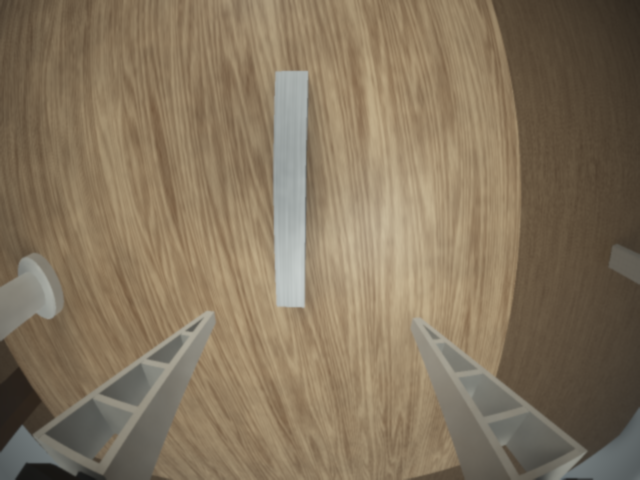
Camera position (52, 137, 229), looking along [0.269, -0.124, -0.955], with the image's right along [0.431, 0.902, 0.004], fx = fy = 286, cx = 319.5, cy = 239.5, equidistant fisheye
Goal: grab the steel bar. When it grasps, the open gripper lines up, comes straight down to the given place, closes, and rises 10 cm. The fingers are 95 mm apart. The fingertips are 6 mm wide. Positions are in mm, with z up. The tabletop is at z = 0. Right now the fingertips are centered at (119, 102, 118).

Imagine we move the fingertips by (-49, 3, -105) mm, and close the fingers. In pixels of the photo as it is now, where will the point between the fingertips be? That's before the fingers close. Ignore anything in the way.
(290, 192)

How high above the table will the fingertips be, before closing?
13 mm

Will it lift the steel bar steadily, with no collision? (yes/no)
yes

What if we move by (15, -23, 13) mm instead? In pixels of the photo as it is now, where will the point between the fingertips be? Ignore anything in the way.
(283, 377)

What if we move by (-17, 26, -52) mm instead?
(341, 236)

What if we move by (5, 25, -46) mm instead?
(355, 271)

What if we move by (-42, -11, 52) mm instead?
(204, 326)

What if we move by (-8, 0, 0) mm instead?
(305, 310)

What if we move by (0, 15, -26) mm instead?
(338, 286)

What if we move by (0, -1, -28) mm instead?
(311, 296)

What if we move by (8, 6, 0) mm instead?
(332, 331)
